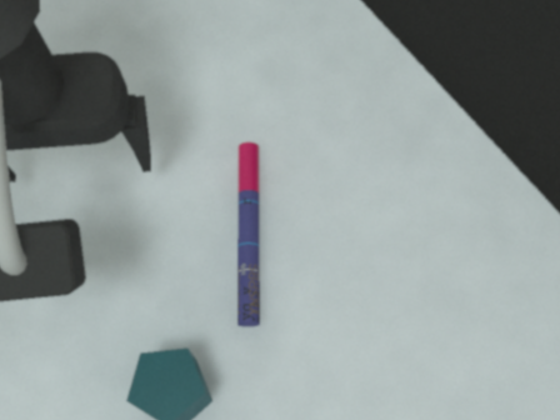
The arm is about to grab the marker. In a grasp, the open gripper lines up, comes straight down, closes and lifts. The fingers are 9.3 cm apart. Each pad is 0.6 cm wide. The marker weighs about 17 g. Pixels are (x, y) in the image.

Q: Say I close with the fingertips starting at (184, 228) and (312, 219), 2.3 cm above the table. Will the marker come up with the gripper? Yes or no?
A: No
